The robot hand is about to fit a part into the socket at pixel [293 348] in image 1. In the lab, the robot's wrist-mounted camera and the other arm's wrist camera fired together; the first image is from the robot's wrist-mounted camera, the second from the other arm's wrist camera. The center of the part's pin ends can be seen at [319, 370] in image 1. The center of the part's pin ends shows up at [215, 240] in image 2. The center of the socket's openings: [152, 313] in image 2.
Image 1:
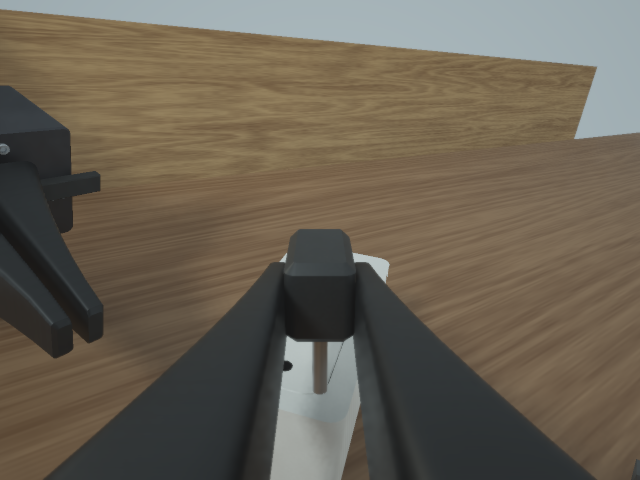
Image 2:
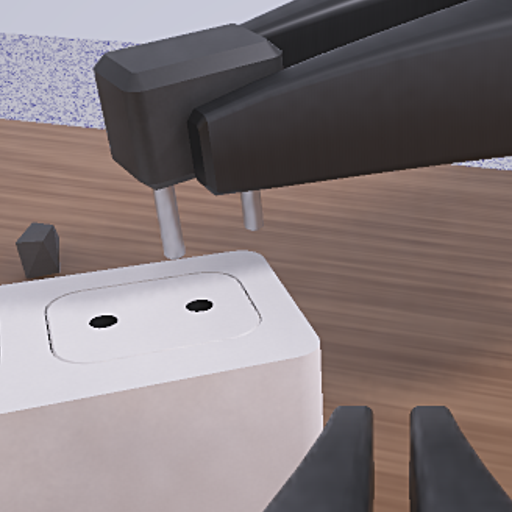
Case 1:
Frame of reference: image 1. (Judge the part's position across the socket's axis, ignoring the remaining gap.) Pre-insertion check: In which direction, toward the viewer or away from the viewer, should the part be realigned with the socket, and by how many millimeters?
Away from the viewer, 19.2 mm
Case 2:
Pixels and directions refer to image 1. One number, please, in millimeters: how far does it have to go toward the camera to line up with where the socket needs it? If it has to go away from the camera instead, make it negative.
-19.2 mm
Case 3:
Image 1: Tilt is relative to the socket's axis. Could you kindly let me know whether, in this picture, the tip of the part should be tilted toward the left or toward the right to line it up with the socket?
The tip should be tilted toward the left.
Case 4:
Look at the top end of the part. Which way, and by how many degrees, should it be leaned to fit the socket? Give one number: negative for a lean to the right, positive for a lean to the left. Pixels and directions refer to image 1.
-5°
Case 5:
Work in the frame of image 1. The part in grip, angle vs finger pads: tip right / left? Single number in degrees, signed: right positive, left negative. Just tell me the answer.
0
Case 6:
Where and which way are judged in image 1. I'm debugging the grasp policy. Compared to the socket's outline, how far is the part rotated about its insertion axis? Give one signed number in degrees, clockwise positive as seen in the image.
-15°
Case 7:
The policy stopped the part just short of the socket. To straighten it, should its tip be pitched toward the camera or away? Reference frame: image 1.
Its tip should be pitched away from the camera.
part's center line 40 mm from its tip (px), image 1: [319, 250]
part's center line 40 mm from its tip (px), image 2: [188, 55]
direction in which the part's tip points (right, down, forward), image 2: [0.01, 0.80, 0.60]
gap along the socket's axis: 7.9 mm
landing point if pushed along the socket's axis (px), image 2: [218, 274]
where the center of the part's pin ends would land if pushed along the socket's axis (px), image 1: [317, 390]
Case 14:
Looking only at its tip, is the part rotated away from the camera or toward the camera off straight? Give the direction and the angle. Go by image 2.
Away from the camera, 7°
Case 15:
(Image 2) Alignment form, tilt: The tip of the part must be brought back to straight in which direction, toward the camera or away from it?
The tip must be brought back 7° toward the camera.
